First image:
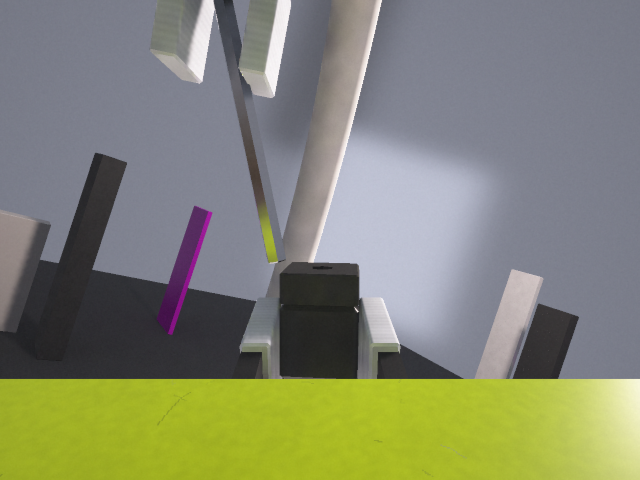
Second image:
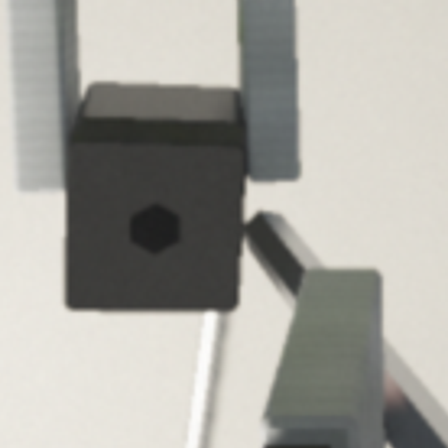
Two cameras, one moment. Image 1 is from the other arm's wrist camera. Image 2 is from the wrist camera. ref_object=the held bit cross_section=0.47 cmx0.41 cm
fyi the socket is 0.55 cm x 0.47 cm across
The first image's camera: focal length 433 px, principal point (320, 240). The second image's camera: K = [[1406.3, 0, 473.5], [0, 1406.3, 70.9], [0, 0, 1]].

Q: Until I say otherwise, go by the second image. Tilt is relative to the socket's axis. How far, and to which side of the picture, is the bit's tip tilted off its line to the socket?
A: 12° to the left
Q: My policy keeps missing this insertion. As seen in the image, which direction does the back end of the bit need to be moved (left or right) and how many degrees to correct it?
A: Left, 12 degrees
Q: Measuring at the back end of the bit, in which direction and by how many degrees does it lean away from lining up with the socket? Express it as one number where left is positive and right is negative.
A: -12°
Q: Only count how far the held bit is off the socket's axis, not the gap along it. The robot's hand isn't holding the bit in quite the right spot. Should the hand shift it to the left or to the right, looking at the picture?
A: It should shift it to the left.
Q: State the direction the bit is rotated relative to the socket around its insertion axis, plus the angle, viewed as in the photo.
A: counterclockwise, 17°
